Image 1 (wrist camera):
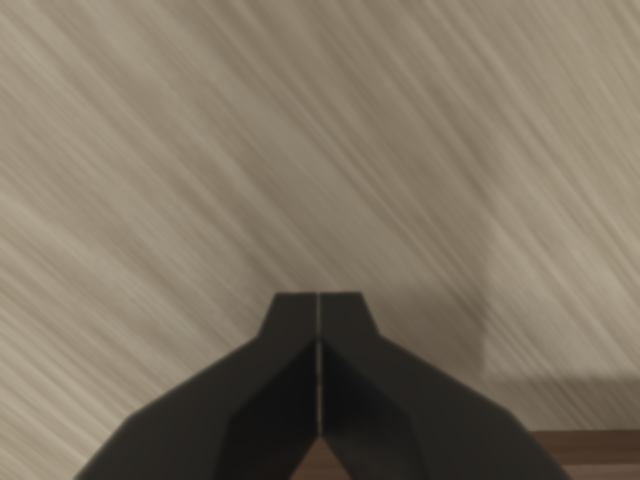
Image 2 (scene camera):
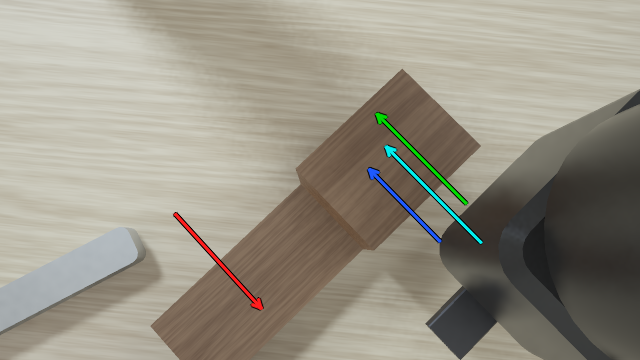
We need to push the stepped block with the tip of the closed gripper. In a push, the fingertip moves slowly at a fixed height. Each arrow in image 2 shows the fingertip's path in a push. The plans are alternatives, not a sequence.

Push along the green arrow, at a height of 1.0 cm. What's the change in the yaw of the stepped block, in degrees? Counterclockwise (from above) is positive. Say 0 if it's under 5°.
34

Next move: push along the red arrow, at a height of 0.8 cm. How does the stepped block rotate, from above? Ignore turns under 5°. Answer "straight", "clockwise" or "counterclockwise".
counterclockwise
